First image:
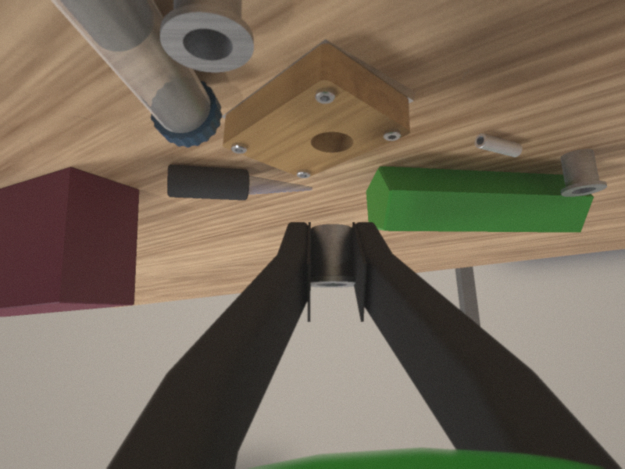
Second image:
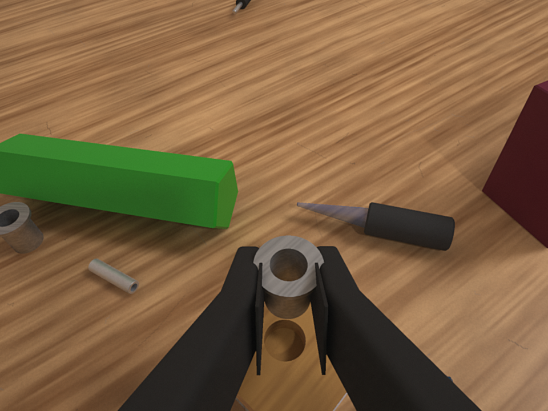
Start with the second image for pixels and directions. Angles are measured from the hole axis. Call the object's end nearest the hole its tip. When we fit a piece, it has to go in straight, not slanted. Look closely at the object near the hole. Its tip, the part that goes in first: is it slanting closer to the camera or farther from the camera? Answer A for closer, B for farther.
A
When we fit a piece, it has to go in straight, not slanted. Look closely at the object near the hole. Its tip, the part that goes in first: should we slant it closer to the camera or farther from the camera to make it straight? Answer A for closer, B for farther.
B
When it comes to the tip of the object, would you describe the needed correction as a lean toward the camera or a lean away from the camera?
Away
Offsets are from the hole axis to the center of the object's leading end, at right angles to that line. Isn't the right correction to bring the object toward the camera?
Yes
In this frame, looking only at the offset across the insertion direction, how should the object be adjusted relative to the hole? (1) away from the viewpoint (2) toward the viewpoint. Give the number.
2
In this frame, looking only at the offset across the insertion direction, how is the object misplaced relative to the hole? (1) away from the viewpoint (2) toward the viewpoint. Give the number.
1
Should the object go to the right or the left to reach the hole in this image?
The right
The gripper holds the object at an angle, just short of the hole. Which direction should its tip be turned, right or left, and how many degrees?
Left, 2 degrees
